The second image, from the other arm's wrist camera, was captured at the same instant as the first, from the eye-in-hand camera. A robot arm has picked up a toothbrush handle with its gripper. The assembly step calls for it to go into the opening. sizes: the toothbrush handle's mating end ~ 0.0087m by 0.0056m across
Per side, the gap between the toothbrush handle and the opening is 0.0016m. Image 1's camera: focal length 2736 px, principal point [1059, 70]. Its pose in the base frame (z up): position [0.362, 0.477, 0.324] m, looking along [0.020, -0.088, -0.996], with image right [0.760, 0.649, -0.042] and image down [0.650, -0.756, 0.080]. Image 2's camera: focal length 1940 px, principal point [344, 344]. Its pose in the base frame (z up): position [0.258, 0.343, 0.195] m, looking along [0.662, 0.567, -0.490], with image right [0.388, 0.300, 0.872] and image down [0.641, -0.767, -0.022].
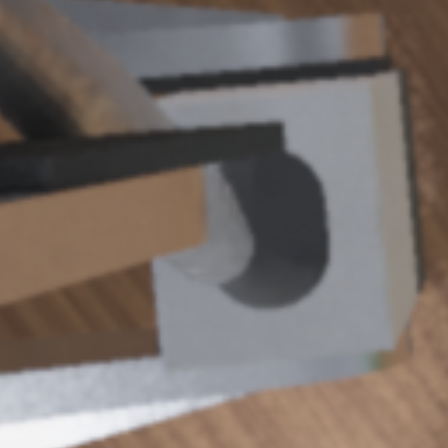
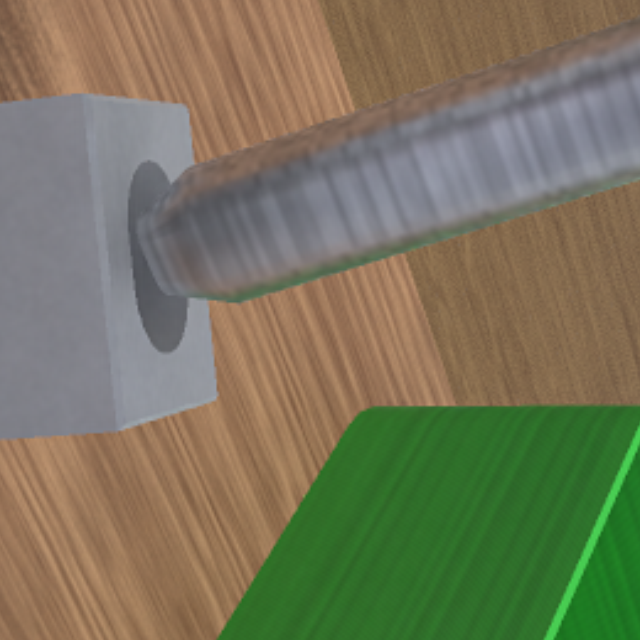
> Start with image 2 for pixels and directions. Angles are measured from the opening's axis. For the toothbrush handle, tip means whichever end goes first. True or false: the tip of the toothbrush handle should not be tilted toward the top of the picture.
False
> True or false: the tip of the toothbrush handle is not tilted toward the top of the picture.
True
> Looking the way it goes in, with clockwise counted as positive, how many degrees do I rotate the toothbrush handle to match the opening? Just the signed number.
+19.9
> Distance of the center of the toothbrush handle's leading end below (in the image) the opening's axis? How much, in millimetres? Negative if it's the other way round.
-0.2
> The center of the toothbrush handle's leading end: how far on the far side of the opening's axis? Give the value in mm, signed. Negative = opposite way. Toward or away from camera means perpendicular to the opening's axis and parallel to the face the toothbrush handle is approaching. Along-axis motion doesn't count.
-3.8
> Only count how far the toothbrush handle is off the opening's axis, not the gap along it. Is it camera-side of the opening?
Yes.
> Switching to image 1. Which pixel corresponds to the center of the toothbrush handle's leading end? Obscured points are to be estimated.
[210, 232]
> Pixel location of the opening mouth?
[266, 228]
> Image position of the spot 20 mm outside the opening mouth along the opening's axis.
[235, 252]
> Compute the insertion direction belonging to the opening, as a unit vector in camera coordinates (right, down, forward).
[-0.18, -0.02, 0.98]
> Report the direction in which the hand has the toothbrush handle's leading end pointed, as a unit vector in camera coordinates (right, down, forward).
[-0.17, 0.17, 0.97]
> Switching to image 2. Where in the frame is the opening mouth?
[158, 257]
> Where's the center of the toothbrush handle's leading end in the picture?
[155, 254]
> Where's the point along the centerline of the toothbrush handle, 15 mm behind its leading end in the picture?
[387, 179]
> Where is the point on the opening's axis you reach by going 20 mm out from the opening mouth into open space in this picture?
[473, 226]
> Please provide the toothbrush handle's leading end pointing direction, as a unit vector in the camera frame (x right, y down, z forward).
[-0.92, 0.27, 0.28]
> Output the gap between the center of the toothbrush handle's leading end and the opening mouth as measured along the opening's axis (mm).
1.3
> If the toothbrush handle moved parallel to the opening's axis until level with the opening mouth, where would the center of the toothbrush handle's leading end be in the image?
[135, 256]
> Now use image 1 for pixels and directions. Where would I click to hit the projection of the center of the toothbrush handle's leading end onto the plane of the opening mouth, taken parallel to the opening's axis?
[212, 230]
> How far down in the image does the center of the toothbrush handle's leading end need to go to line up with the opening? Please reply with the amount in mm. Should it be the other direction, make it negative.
-0.1
